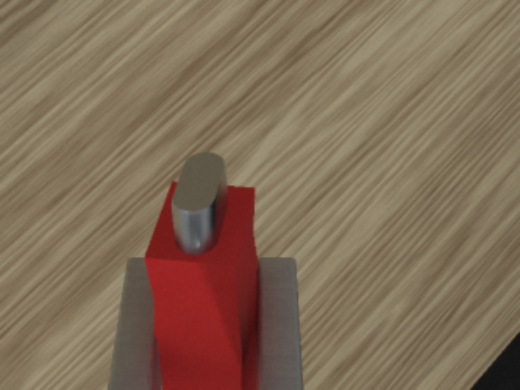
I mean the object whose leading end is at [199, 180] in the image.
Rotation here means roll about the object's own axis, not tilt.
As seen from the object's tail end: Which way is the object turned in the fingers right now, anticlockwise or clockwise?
anticlockwise
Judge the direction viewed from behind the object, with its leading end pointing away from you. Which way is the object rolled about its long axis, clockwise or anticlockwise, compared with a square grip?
anticlockwise
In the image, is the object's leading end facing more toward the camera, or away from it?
toward
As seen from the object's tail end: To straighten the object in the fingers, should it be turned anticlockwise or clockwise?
clockwise
